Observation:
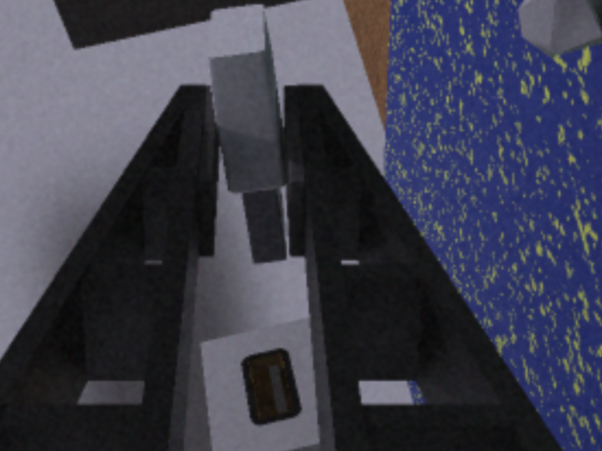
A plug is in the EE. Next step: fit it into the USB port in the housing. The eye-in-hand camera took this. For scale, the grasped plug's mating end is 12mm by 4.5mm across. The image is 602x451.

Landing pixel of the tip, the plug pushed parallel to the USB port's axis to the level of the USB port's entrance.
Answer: [295, 361]
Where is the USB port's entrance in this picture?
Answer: [270, 385]
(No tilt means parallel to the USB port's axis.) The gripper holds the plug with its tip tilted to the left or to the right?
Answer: The tip is tilted to the left.
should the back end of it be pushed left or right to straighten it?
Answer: left
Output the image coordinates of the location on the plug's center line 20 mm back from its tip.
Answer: [248, 105]
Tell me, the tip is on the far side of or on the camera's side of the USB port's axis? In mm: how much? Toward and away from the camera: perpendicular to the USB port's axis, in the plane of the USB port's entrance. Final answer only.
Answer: 3.7 mm to the far side
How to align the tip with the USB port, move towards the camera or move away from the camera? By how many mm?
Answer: 3.7 mm towards
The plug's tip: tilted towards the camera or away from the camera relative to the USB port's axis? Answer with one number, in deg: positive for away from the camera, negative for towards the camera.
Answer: 1
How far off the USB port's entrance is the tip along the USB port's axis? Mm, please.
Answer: 20.6 mm
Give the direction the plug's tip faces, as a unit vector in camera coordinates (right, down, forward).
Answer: [0.14, 0.92, 0.35]
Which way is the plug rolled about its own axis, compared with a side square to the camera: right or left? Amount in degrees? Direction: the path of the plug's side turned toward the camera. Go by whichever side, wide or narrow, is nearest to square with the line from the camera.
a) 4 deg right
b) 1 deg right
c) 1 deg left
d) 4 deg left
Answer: d
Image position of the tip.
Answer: [269, 237]
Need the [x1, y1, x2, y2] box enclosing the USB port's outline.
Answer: [248, 353, 294, 420]
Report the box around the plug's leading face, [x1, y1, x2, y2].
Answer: [252, 211, 287, 265]
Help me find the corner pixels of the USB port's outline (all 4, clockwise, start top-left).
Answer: [248, 360], [281, 353], [294, 411], [258, 420]
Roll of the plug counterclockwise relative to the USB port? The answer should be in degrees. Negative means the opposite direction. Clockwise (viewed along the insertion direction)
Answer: -7
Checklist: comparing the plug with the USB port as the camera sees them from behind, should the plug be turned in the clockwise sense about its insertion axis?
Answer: No
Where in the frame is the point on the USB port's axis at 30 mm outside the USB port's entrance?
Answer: [228, 197]
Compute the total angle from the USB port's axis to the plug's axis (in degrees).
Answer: 3
